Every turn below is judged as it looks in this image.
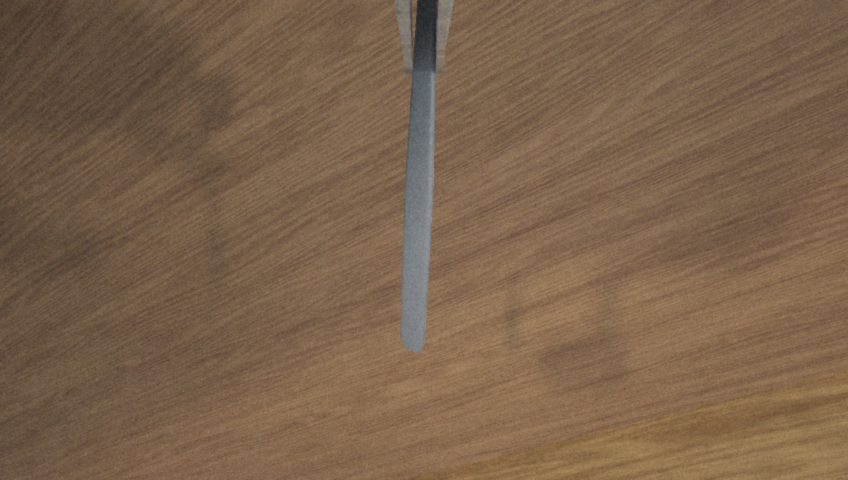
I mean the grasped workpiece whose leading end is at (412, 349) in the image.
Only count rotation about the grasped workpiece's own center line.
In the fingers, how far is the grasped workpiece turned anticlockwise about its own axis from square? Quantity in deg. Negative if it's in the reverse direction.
-25.9
